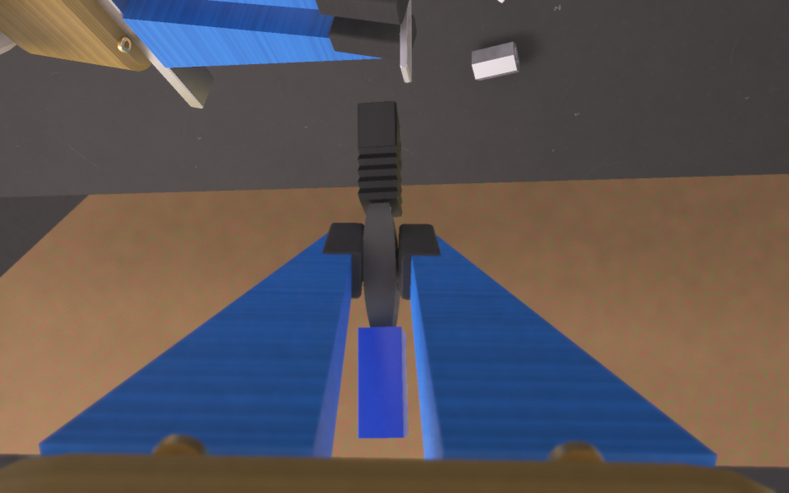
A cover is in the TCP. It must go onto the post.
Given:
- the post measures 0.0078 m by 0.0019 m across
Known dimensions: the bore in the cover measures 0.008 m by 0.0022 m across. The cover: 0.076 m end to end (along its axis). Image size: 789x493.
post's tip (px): [405, 75]
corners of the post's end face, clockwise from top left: [400, 67], [406, 66], [410, 82], [405, 83]
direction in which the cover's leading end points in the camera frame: [-0.01, -0.96, 0.27]
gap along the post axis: 12.8 mm
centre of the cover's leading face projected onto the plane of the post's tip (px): [380, 72]
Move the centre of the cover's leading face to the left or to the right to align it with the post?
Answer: right
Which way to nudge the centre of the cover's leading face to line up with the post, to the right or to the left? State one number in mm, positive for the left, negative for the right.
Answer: -6.5
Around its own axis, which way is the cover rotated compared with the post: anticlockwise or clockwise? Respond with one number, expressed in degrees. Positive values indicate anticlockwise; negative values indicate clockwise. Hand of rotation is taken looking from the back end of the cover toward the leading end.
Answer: -5
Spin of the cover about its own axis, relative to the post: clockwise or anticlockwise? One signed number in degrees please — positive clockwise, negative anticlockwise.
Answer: 5
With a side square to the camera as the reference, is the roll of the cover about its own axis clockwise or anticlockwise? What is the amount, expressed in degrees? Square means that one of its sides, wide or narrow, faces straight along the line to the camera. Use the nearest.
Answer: 6 degrees anticlockwise
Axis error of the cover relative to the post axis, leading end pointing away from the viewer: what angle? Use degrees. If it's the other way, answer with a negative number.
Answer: -2
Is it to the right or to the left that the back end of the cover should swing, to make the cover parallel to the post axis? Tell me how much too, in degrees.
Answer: 2 degrees left
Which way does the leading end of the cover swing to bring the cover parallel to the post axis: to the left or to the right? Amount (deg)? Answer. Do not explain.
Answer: 2 degrees right
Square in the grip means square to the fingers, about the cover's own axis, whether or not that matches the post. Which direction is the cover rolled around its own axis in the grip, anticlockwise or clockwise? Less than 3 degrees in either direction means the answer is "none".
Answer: anticlockwise
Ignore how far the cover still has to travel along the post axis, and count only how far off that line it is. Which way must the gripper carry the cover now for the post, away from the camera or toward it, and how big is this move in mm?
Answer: Away from the camera, 1.3 mm.
